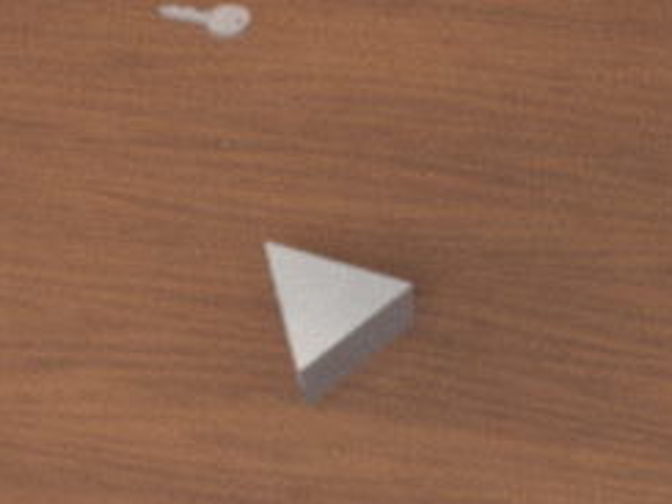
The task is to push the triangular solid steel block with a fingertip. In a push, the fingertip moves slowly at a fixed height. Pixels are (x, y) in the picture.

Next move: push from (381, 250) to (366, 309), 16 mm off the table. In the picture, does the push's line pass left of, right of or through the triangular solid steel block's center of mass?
Right of it

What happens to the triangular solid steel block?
It slides, and turns clockwise by about 25° (seen from above).
